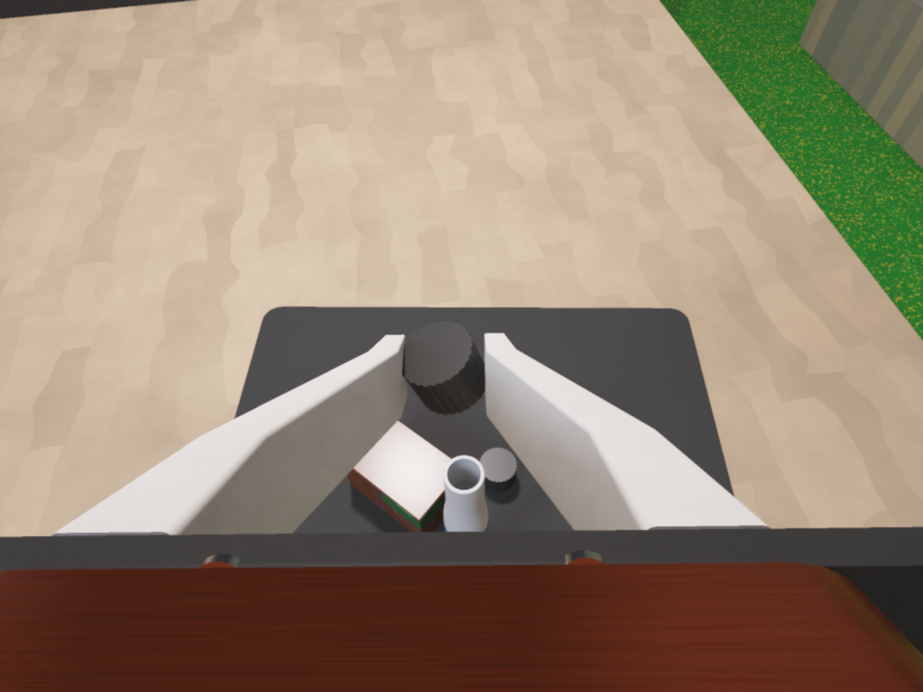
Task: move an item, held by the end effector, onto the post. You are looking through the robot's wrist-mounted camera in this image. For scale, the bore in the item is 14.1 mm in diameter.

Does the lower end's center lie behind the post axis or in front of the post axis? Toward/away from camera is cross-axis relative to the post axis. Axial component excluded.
Behind
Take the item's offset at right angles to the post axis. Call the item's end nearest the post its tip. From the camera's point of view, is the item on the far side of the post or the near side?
The far side
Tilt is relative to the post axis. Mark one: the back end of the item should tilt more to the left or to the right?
right
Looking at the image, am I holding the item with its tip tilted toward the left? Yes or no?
No
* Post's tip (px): [463, 474]
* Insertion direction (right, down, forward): [0.02, 0.59, 0.81]
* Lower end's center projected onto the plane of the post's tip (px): [458, 461]
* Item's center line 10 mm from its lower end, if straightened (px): [452, 360]
